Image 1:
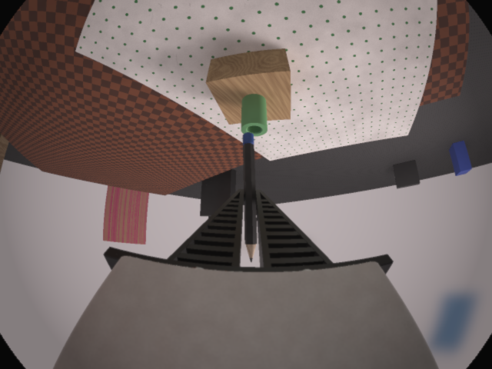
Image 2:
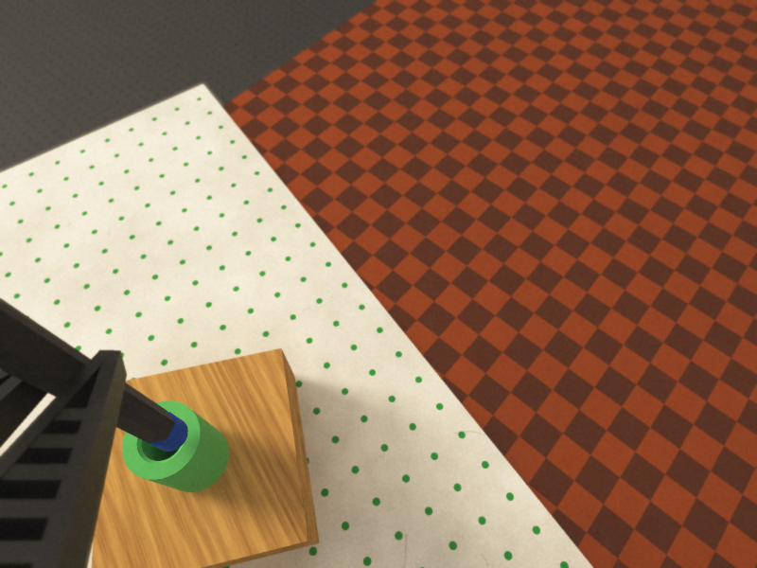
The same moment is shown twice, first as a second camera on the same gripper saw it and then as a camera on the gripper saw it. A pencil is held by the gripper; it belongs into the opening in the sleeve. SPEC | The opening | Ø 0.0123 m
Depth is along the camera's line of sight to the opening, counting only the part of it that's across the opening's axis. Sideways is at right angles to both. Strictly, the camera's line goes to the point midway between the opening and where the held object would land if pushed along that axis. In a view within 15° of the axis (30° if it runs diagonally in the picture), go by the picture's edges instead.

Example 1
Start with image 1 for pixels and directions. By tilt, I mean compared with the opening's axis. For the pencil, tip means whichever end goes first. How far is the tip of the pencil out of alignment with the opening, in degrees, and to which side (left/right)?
2 degrees, left
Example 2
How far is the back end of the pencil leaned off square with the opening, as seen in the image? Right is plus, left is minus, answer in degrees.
2°
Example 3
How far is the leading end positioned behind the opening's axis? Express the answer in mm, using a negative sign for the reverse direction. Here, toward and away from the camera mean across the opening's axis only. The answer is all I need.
-0.2
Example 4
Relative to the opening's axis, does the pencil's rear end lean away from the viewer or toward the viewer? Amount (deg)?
1° away
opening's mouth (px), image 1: (254, 130)
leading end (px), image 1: (248, 134)
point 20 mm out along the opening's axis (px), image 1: (254, 151)
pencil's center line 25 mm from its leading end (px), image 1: (248, 162)
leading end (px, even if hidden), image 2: (173, 435)
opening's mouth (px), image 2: (161, 438)
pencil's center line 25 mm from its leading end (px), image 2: (132, 411)
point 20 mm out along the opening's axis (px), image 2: (131, 422)
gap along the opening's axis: 4.3 mm
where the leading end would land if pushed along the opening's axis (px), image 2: (178, 438)
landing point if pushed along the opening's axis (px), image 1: (248, 130)
